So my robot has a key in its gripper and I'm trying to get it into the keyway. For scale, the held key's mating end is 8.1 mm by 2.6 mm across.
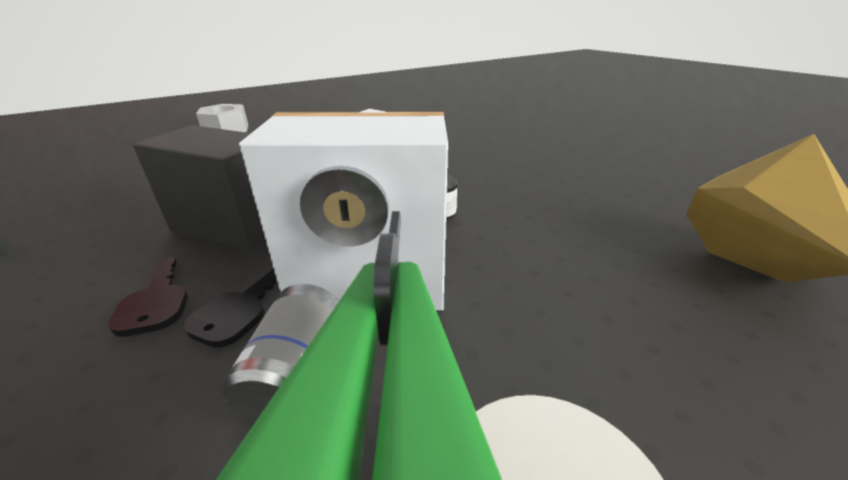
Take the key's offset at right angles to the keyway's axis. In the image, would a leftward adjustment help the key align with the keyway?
Yes

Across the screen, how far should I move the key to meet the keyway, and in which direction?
17.8 mm to the left

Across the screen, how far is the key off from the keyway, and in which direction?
17.8 mm to the right
